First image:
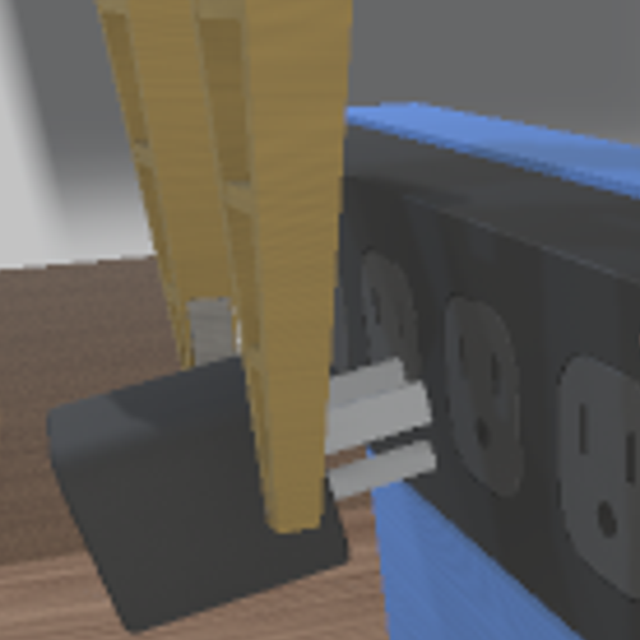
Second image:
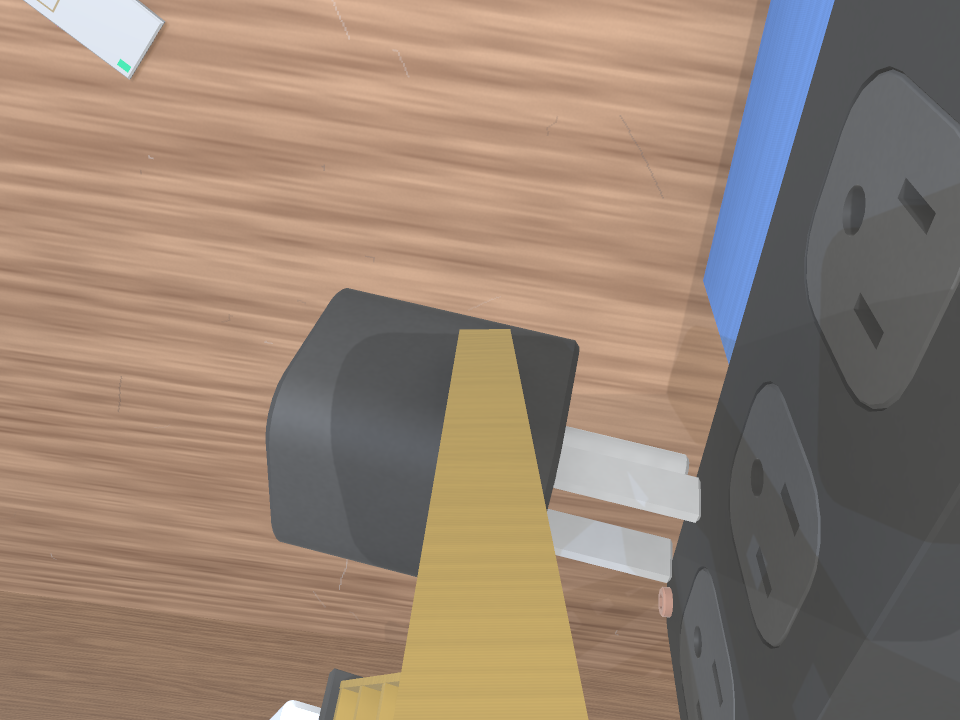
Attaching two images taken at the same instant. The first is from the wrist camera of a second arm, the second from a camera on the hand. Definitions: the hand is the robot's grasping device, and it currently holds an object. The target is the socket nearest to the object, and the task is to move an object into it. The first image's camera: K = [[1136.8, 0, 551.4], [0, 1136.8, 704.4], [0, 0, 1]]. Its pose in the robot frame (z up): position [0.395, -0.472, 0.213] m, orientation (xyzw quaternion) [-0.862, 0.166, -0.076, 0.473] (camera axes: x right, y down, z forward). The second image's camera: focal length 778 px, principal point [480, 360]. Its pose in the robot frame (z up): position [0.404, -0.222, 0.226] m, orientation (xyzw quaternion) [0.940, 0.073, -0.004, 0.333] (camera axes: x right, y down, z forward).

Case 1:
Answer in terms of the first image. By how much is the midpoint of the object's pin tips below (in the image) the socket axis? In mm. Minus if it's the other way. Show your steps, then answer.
Tip at [423, 419], socket at [480, 398]
Gap along the axis ≈ 10.4 mm
Pushed straight in, it lands at [483, 408]
Its miss has a component of 10.4 px toward the bottom of the picture
Scale that way ≈ 6.39 px/mm
Offset = 10.4 / 6.39 = 1.6 mm
=> 1.6
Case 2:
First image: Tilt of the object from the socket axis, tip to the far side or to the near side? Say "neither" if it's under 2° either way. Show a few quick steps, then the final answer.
If it were straight, the object would be seen about 71° from end-on
It's seen about 79° from end-on
Its tail end leans 79 - 71 = 8° to the far side, so its tip points to the near side
=> Near side
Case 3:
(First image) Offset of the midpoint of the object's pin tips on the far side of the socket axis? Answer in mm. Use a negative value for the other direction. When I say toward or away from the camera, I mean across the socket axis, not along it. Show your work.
The first image: tip at [423, 419], socket at [480, 398]
The second image: tip at [685, 502], socket at [766, 510]
Let g be the gap along the axis, d the offset away from the first image's camera, and s the offset downward in the first image
s ≈ 1.6 mm
In the first image it looks 9.4 mm out along the axis: 0.93 g + 0.38 d = 9.4
In the second image it looks -0.4 mm across the axis (down is positive): -0.87 d - 0.49 s = -0.4
Solving: g = 10.3 mm, d = -0.4 mm
=> -0.4
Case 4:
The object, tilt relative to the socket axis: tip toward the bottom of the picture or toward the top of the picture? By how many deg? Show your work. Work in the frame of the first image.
Tip at [423, 419]
50 mm back along its center line: [110, 516]
If it were straight, that would be at [97, 480]
The difference has a component of 38.7 px toward the bottom of the picture
At about 7.09 px/mm, that's 38.7 / 7.09 = 5.5 mm
Its tail end leans asin(5.5 / 50) = 6° that way, so its tip points toward the top of the picture
=> Up, 6°
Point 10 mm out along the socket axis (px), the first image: [423, 408]
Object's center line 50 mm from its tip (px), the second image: [332, 416]
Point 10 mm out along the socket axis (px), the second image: [691, 506]
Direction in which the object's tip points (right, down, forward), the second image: [0.97, 0.23, -0.08]
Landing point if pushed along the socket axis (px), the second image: [762, 507]
